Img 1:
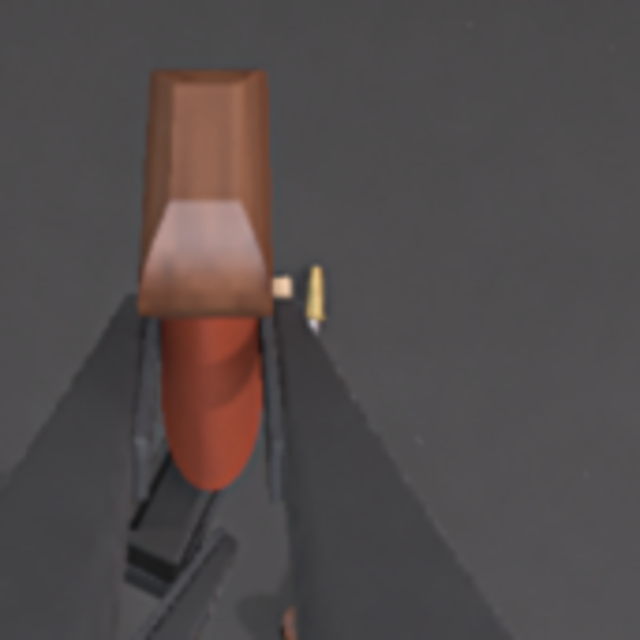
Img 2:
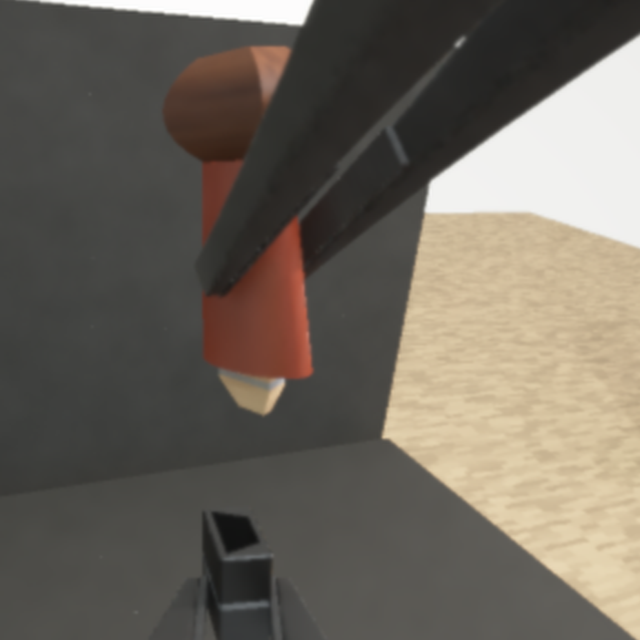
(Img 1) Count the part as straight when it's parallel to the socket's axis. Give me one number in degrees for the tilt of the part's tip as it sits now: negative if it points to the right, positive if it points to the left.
-4°

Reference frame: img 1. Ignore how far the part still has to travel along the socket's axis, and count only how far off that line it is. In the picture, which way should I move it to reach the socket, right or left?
left

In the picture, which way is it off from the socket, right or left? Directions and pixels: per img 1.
right

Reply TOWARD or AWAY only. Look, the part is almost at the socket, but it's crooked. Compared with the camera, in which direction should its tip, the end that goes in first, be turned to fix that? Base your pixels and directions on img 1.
AWAY

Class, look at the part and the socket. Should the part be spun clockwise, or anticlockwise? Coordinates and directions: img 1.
clockwise
